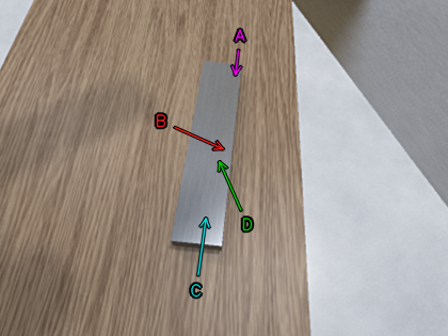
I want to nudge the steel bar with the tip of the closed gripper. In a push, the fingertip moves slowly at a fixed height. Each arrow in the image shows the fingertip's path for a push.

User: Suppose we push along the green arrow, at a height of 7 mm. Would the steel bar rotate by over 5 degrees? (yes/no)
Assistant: yes
